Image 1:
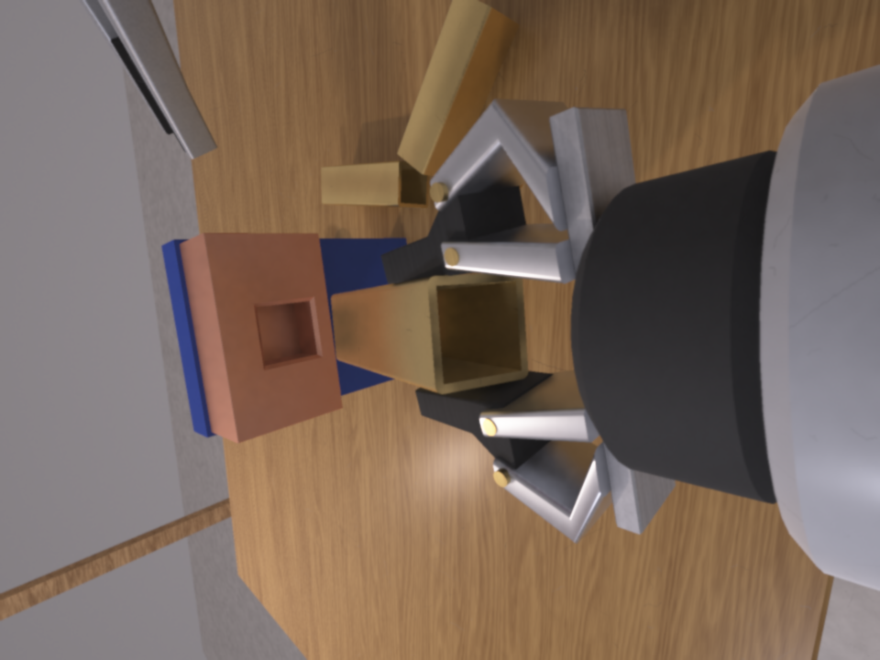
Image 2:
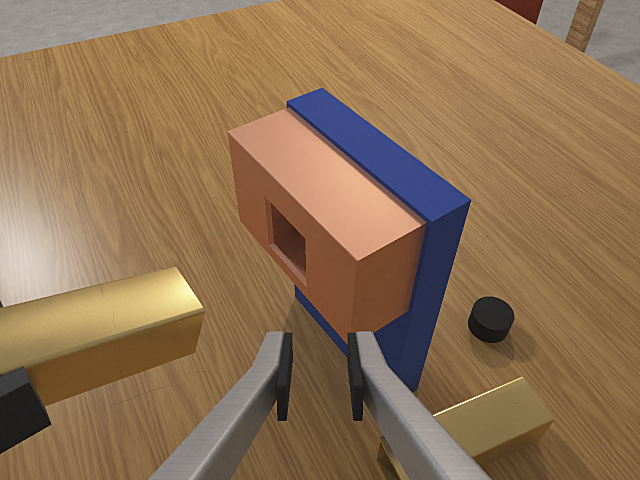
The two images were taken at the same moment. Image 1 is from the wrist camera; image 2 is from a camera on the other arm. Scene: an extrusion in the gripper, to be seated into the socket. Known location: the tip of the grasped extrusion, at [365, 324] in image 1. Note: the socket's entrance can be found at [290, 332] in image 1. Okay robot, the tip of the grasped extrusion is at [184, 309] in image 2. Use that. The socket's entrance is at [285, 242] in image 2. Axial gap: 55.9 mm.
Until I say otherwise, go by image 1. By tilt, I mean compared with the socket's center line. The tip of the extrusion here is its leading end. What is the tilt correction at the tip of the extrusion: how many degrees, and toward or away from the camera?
18° toward the camera
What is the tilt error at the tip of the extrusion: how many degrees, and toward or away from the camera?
18° away from the camera
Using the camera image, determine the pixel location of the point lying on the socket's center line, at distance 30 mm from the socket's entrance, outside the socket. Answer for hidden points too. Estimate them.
[320, 331]
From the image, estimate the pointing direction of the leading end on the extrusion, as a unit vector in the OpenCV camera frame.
[-0.47, -0.02, 0.88]
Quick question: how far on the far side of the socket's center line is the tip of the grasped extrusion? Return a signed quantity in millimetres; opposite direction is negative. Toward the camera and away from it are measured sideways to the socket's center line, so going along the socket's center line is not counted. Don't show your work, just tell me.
8.2
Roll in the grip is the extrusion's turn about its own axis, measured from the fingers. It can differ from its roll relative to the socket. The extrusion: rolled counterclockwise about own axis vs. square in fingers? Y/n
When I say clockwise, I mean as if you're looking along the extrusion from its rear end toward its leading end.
No
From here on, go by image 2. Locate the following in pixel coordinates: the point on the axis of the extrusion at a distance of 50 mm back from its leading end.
[67, 344]
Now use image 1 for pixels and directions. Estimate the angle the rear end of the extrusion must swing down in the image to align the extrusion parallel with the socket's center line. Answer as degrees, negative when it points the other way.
-2
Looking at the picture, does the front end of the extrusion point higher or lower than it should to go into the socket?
higher
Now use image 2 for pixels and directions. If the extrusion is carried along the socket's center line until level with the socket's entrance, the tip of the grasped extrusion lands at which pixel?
[288, 256]
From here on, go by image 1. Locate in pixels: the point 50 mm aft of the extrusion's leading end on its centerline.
[411, 327]
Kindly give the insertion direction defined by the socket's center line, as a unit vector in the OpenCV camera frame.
[-0.72, 0.01, 0.70]
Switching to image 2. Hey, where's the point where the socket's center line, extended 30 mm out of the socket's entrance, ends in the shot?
[230, 269]
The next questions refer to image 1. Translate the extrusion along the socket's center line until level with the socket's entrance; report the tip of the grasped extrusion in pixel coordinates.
[304, 326]
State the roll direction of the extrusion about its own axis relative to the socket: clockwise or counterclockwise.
Clockwise
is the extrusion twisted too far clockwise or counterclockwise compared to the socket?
clockwise
